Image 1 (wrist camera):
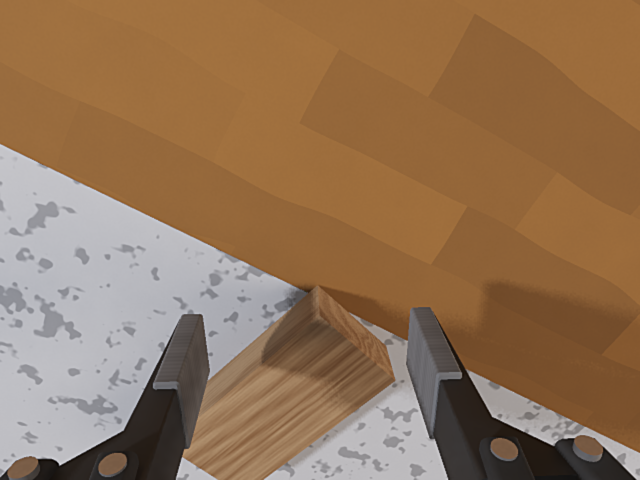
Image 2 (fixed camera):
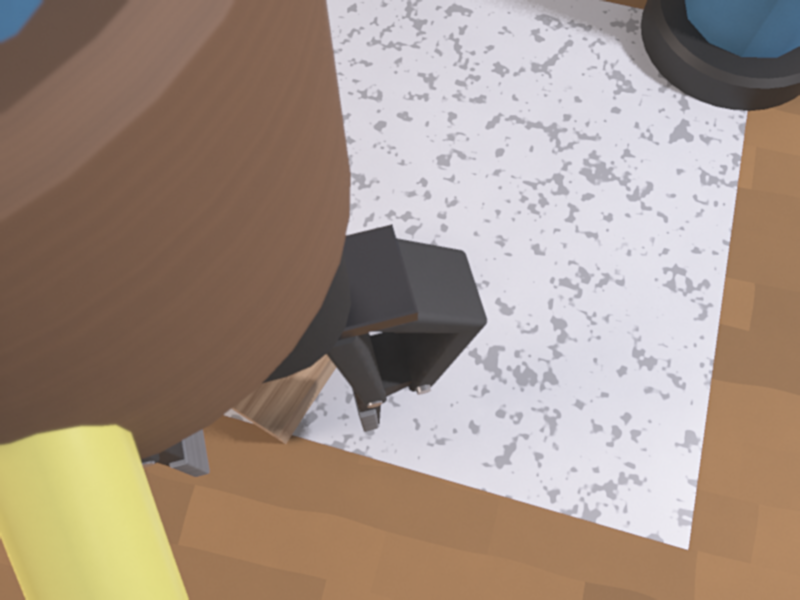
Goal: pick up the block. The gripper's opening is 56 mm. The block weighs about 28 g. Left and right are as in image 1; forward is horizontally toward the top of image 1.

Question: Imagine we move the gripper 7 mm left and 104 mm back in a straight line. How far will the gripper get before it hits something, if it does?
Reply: All the way
